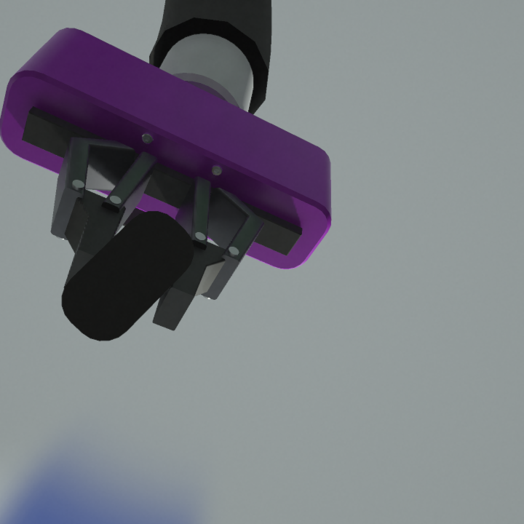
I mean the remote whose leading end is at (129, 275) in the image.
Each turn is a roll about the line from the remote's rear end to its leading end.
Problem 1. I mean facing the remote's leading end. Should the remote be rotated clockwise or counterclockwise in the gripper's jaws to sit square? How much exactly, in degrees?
Counterclockwise, 22 deg

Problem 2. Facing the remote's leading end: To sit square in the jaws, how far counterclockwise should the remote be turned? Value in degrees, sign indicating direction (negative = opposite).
22
